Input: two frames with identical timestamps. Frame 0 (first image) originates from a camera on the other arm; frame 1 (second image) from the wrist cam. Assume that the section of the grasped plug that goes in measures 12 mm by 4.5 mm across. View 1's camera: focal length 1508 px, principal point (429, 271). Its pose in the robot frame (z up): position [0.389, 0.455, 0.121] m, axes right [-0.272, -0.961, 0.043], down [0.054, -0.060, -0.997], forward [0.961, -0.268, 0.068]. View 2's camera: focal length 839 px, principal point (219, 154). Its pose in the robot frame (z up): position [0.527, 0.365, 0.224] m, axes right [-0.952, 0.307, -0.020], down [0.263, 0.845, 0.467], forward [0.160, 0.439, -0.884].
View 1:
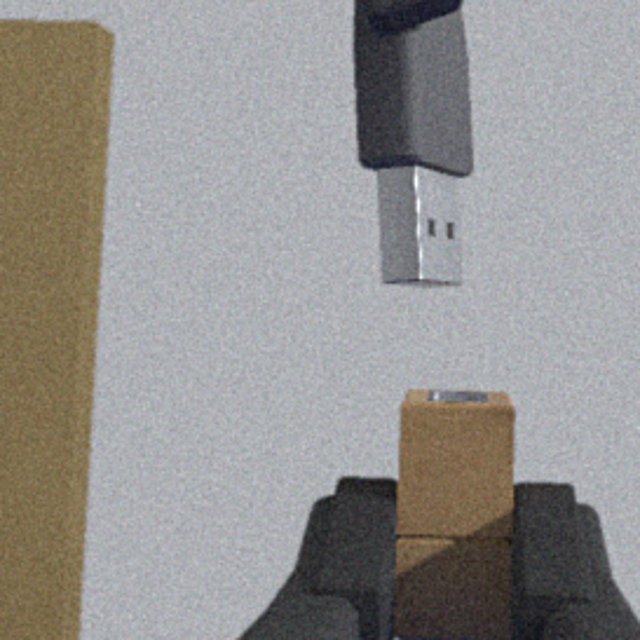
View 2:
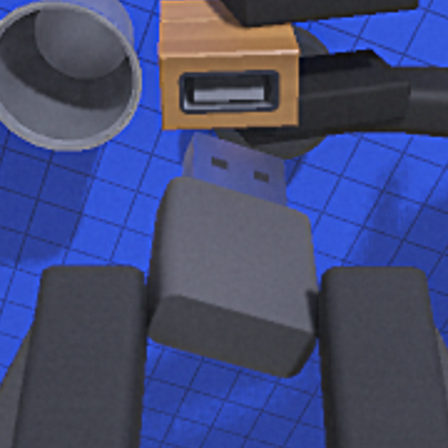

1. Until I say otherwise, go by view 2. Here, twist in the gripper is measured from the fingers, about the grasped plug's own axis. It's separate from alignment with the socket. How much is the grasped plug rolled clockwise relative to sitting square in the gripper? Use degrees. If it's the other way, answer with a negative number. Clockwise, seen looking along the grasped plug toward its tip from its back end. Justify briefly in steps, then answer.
Across its tip, its midline runs from (189, 144) to (277, 172)
Square in the fingers, that would run from (186, 158) to (281, 158)
So it's rolled about 21° clockwise
Answer: +21

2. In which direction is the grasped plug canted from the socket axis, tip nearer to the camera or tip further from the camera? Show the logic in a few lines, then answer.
If it were straight, the grasped plug would be seen about 29° from end-on
It's seen about 33° from end-on
Its back end leans 33 - 29 = 4° further from the camera, so its tip points nearer to the camera
Answer: nearer

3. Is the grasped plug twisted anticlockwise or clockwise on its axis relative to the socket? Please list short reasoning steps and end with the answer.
Across its tip, its midline runs from (189, 144) to (277, 172)
Matched to the socket, that would run from (186, 158) to (281, 158)
So it's rolled about 21° clockwise
Answer: clockwise

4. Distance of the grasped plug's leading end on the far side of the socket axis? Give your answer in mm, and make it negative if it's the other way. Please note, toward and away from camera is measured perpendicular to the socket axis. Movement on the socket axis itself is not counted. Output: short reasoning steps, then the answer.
View 2: tip at (233, 158), socket at (229, 92)
View 1: tip at (423, 284), socket at (458, 396)
Let g be the gap along the axis, d the offset away from view 2's camera, and s the offset to the right in view 2
s ≈ -0.5 mm
In view 2 it looks 8.3 mm out along the axis: 0.42 g + 0.91 d + 0.01 s = 8.3
In view 1 it looks 11.6 mm out along the axis: 1.0 g - 0.01 d - 0.08 s = 11.6
Solving: g = 11.6 mm, d = 3.8 mm
Answer: +3.8

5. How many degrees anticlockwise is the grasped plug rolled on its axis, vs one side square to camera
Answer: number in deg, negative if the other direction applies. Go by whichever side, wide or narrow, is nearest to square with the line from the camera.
-20
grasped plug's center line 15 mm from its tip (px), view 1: (416, 143)
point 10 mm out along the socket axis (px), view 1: (460, 301)
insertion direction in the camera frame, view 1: [-0.03, 1.00, -0.01]
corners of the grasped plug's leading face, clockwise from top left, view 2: (194, 129), (284, 158), (271, 185), (183, 158)
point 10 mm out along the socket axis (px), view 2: (233, 124)
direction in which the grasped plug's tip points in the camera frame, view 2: [0.02, -0.55, 0.84]
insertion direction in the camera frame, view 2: [-0.04, -0.48, 0.88]
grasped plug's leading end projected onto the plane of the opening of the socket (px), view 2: (228, 117)
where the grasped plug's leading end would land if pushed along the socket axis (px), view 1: (420, 395)
